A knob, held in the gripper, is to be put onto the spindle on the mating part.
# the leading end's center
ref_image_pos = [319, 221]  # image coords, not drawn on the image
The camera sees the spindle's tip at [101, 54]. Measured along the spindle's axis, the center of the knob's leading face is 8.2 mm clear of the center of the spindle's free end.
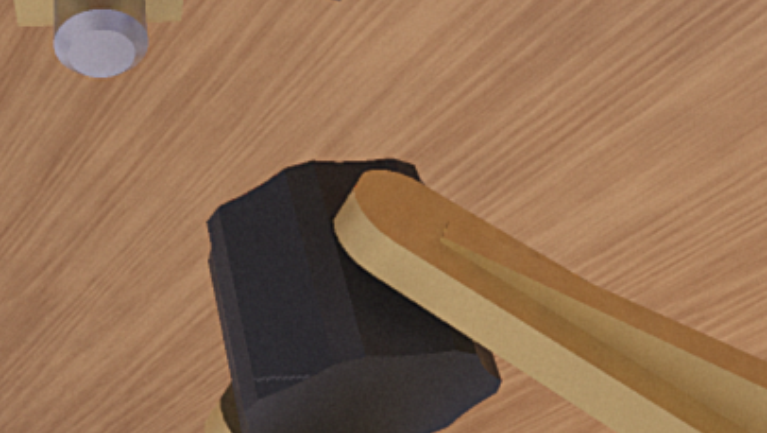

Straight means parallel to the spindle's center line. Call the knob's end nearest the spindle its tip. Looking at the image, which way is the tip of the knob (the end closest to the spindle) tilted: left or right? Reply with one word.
left
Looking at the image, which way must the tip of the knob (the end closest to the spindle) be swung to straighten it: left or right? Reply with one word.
right
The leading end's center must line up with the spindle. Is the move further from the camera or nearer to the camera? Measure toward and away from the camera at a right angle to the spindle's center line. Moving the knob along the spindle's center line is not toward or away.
Nearer
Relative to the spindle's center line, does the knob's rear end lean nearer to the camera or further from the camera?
Further
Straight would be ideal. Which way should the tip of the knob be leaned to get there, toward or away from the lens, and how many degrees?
Away from the lens, 7°
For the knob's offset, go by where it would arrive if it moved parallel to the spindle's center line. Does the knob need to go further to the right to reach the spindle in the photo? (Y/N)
N
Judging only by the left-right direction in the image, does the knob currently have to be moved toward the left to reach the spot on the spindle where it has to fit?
Yes
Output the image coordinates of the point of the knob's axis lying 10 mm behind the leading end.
[344, 314]
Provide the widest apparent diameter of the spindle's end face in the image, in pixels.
67
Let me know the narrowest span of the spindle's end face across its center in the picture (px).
47
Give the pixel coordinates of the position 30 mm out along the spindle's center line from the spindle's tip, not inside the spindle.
[113, 339]
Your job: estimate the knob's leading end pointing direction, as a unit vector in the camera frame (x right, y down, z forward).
[-0.14, -0.80, 0.58]
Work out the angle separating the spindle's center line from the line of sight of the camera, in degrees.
45
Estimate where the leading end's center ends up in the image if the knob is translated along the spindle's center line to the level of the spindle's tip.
[306, 157]
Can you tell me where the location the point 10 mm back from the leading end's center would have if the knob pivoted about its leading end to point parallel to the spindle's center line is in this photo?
[336, 309]
